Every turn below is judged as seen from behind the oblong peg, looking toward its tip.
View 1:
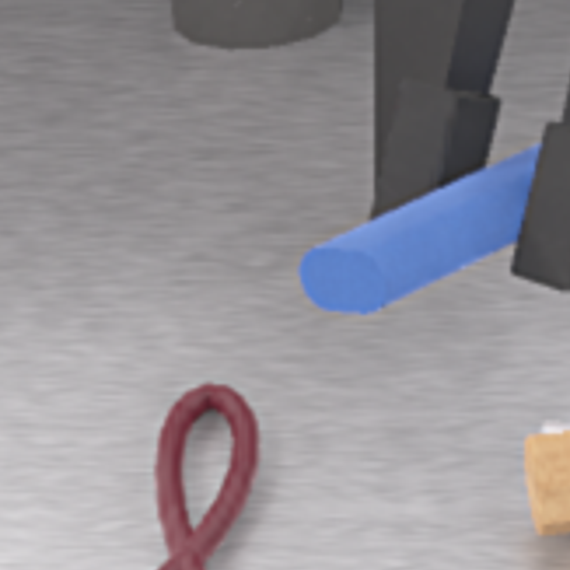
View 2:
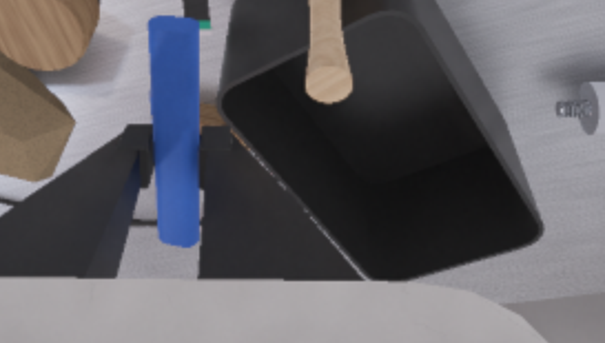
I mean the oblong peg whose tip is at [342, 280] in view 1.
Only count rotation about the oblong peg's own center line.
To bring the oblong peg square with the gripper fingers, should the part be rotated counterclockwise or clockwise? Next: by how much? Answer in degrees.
counterclockwise, 13°
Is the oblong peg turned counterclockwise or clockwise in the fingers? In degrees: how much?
clockwise, 13°
